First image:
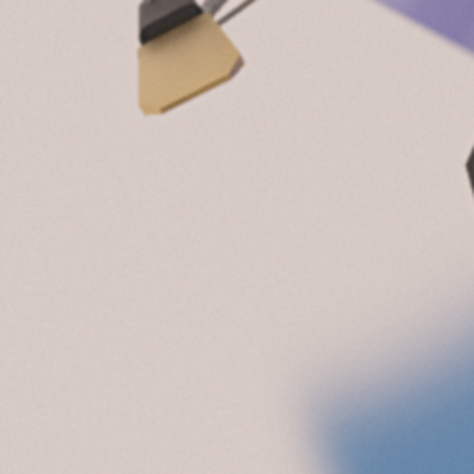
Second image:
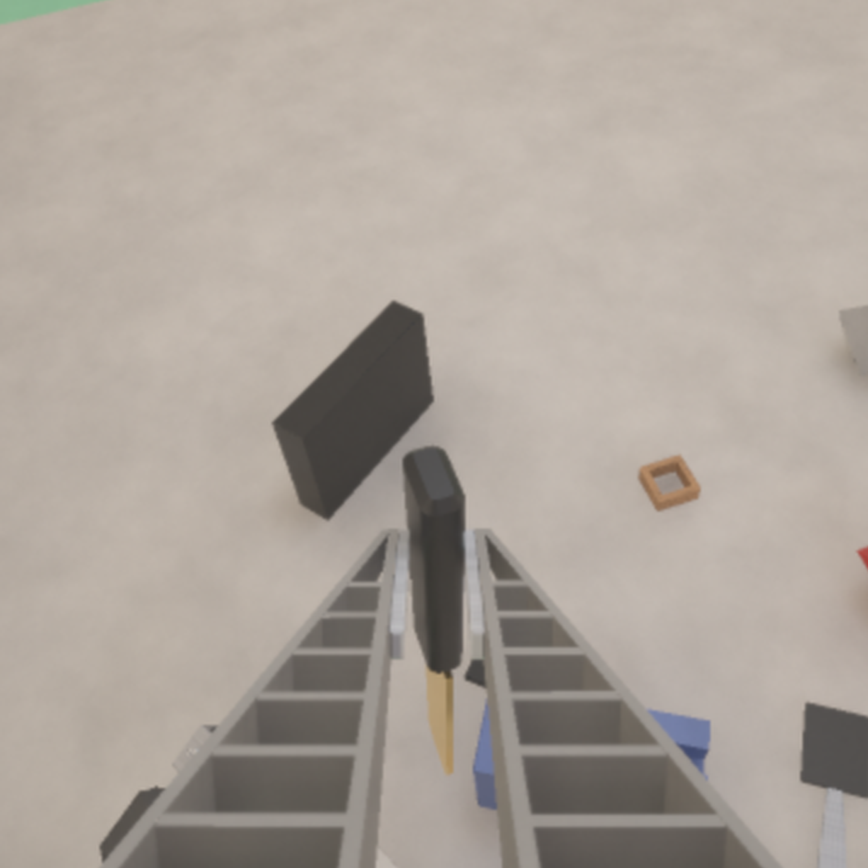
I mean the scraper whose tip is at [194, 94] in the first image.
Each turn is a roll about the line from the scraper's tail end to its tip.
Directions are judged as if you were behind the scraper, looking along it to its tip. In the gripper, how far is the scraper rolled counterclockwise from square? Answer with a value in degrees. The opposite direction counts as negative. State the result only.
18

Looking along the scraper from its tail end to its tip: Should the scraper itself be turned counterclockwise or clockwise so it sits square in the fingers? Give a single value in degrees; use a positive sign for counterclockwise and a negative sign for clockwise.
-18

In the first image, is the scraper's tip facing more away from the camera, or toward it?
Toward
